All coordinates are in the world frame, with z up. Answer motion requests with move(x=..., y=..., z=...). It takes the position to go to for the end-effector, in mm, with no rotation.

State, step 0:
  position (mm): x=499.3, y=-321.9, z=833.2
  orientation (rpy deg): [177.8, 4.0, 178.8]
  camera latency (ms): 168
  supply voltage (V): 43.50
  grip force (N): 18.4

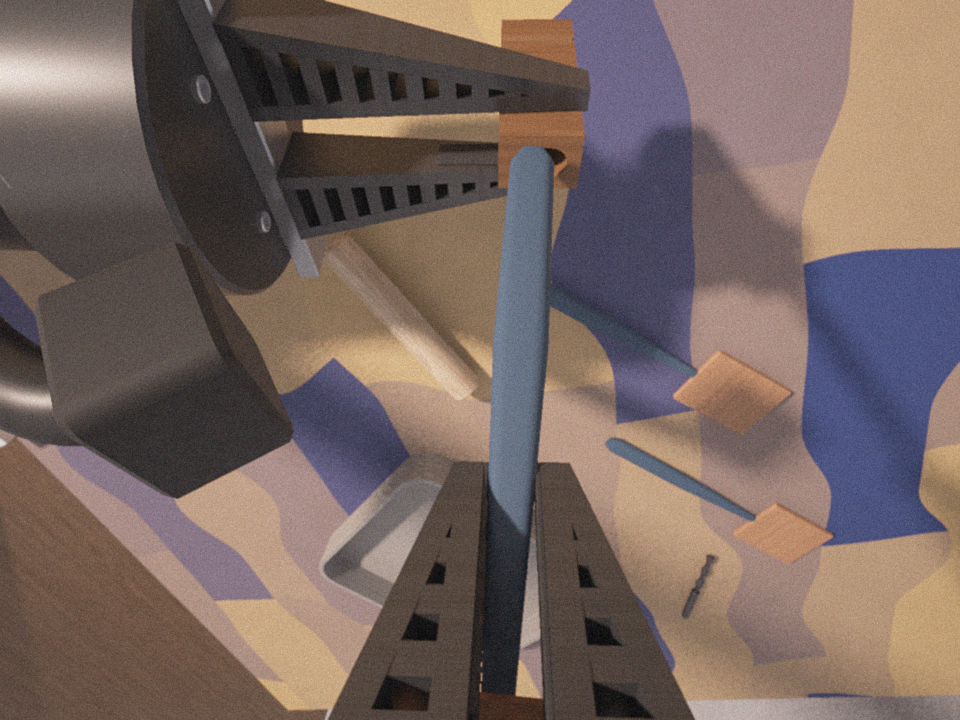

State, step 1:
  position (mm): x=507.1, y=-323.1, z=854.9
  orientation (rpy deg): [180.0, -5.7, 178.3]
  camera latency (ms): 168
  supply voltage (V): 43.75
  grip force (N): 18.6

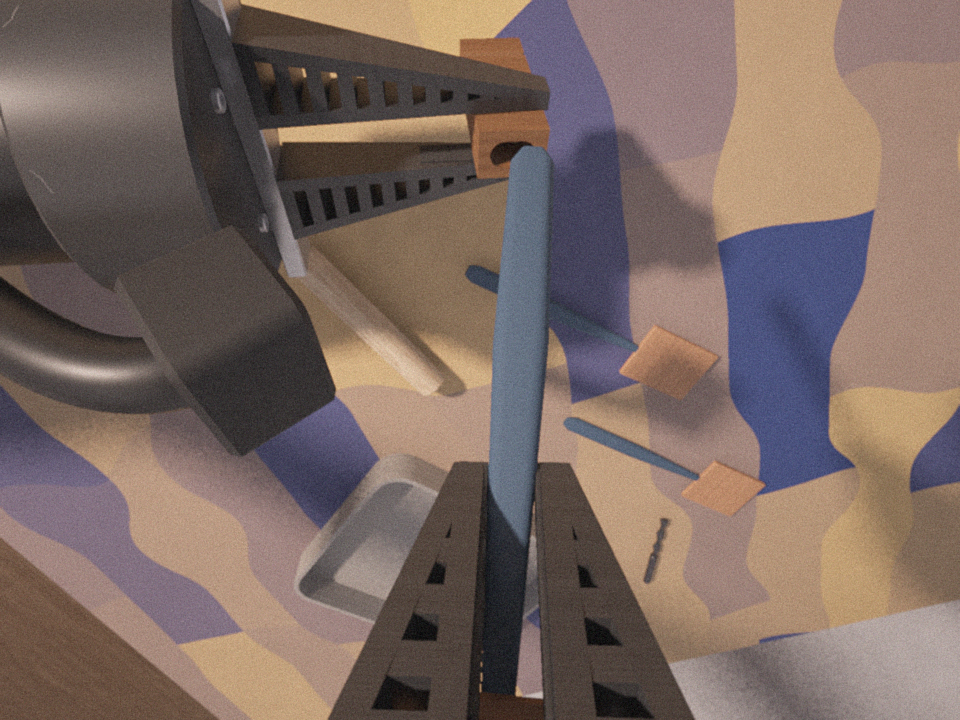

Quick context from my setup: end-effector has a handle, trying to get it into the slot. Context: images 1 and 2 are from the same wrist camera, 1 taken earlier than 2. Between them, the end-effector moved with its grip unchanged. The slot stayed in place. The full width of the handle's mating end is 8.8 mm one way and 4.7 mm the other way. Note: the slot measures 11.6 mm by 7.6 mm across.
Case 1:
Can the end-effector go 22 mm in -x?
move(x=485.1, y=-323.1, z=854.9)
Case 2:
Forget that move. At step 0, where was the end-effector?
x=499.3, y=-321.9, z=833.2
